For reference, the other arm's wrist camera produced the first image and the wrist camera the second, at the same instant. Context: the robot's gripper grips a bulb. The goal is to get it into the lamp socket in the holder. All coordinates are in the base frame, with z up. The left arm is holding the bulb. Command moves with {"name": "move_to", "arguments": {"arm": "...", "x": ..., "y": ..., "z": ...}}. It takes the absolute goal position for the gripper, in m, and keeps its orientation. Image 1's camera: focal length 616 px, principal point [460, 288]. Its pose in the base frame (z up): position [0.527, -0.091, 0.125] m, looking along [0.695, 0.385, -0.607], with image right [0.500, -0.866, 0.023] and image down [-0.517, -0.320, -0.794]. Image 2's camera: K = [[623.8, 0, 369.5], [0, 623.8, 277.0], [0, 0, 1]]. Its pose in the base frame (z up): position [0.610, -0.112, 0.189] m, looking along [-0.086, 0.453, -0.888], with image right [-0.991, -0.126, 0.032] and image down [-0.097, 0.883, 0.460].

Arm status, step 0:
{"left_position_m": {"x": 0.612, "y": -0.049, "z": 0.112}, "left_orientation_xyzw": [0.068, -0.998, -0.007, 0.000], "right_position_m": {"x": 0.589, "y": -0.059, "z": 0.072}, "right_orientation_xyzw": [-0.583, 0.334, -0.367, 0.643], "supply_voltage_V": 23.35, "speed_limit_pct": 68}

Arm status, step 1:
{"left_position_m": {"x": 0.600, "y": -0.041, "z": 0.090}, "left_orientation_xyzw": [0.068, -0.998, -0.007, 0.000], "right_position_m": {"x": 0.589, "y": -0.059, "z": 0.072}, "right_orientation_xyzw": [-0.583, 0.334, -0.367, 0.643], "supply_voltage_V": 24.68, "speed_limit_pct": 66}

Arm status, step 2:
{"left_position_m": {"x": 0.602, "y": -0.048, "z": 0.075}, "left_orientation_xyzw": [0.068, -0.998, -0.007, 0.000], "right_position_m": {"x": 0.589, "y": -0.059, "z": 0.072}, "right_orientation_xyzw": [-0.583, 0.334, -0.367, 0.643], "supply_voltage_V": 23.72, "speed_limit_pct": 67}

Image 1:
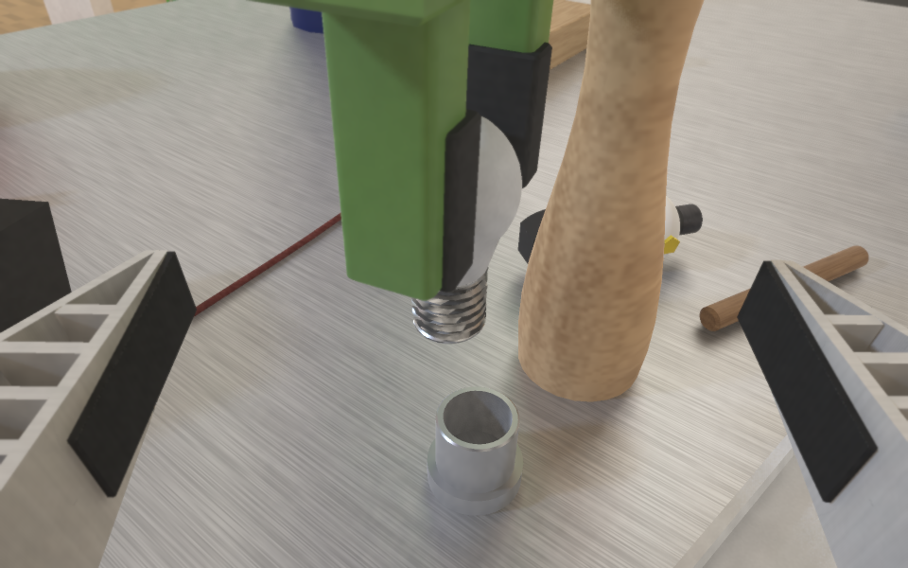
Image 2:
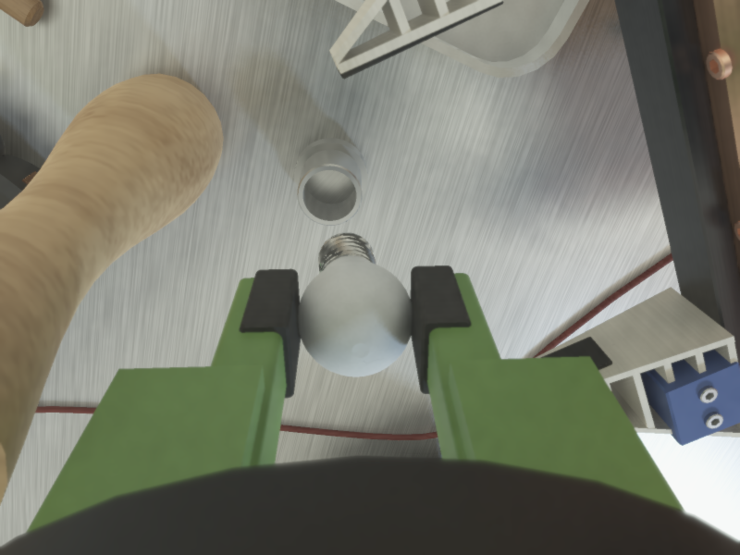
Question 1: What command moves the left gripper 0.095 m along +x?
{"name": "move_to", "arguments": {"arm": "left", "x": 0.697, "y": -0.048, "z": 0.075}}
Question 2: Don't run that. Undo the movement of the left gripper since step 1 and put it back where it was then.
{"name": "move_to", "arguments": {"arm": "left", "x": 0.600, "y": -0.041, "z": 0.090}}
